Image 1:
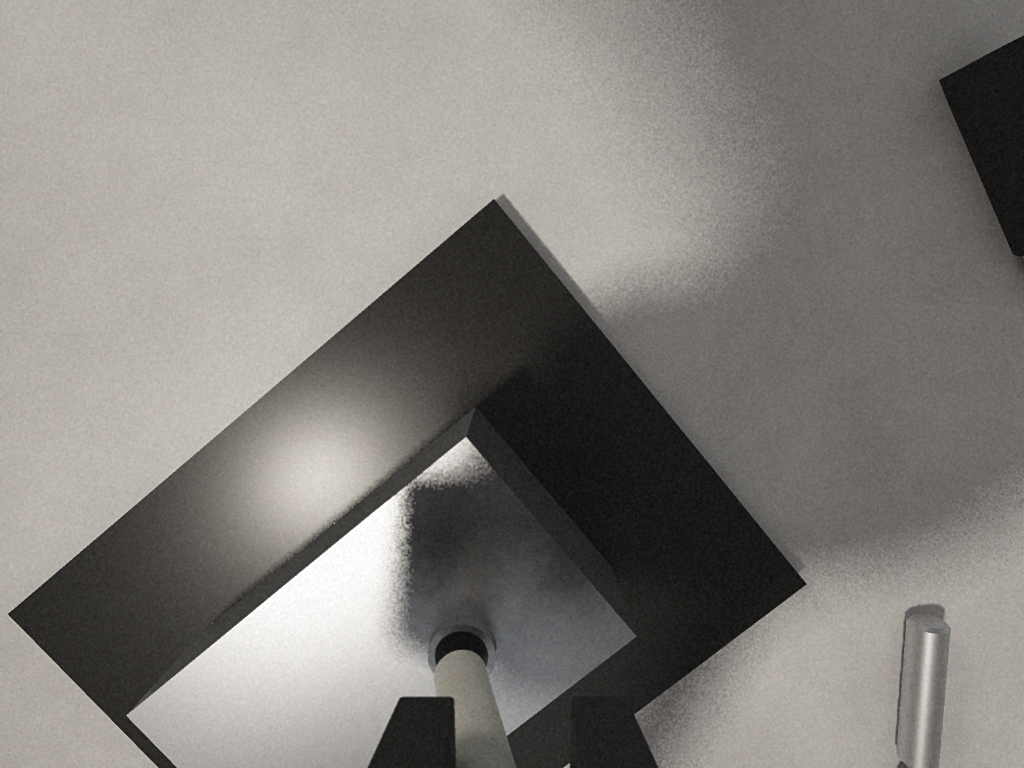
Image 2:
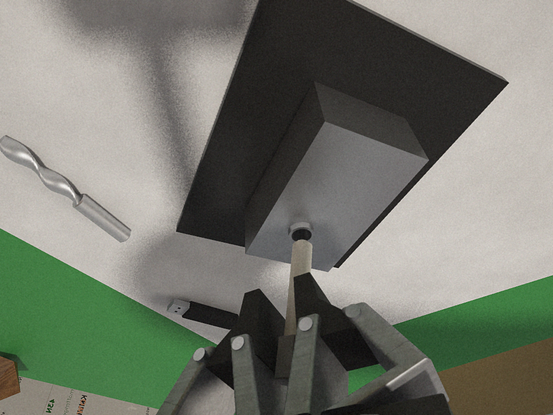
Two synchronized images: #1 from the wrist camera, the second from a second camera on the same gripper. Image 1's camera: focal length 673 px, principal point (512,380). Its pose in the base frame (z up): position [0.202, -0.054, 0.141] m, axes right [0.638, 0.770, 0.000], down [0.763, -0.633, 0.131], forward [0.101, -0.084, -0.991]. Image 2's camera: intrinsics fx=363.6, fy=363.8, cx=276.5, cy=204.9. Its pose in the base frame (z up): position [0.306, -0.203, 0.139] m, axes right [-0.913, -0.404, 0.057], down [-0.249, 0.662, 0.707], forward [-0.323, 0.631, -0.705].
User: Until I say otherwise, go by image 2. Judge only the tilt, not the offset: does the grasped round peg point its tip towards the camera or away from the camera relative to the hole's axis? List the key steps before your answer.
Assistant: Tip at (302,243)
30 mm back along its center line: (297,311)
If it were straight, that would be at (311,307)
The difference has a component of 3.5 px away from the camera
At about 1.35 px/mm, that's 3.5 / 1.35 = 2.6 mm
Its back end leans asin(2.6 / 30) = 5° that way, so its tip points towards the camera
Final answer: Towards

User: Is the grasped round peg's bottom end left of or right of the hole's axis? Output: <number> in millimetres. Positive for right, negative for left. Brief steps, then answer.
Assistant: Tip at (302,243), hole at (301,235)
Gap along the axis ≈ 4.4 mm
Pushed straight in, it lands at (301,235)
Its miss has a component of 0.0 px right
Scale that way ≈ 2.31 px/mm
Offset = 0.0 / 2.31 = 0.0 mm
Final answer: 0.0

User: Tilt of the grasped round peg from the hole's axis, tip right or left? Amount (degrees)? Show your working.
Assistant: Tip at (302,243)
30 mm back along its center line: (297,311)
If it were straight, that would be at (311,307)
The difference has a component of 14.4 px left
At about 2.7 px/mm, that's 14.4 / 2.7 = 5.3 mm
Its back end leans asin(5.3 / 30) = 10° that way, so its tip points right
Final answer: Right, 10 degrees
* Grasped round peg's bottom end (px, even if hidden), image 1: (459,671)
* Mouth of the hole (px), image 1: (461,656)
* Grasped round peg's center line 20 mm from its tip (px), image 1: (477,752)
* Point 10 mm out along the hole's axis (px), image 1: (456,692)
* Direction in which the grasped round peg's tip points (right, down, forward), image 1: [-0.20, -0.10, 0.98]
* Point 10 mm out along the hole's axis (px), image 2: (304,254)
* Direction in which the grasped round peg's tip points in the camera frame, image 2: [0.11, -0.78, 0.62]
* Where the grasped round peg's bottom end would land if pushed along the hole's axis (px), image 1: (461,656)
